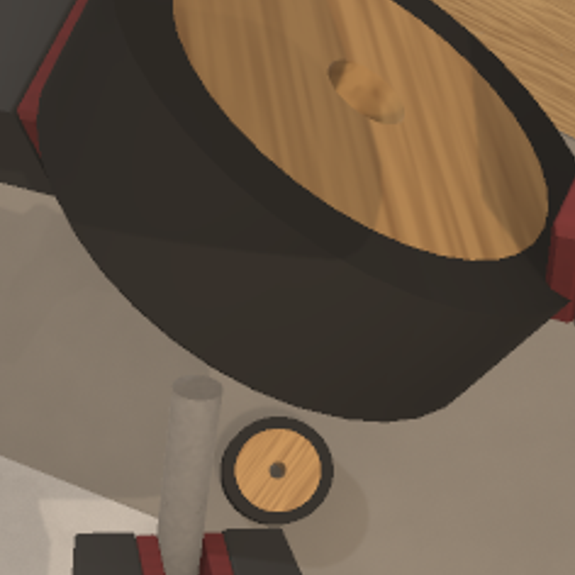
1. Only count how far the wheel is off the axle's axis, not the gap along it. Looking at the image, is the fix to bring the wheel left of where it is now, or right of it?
The fix is to bring it left.
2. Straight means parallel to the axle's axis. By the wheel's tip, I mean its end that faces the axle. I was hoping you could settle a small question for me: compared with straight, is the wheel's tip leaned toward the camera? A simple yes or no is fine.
No
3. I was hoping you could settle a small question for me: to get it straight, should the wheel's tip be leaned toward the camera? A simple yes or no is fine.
Yes
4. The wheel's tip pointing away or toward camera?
away
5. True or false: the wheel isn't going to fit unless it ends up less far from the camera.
False
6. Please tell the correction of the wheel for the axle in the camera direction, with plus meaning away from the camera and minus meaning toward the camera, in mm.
+9.5 mm
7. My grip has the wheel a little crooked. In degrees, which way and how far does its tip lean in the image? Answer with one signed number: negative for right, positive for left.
27°
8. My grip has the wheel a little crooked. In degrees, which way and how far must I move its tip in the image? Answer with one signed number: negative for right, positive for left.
-27°
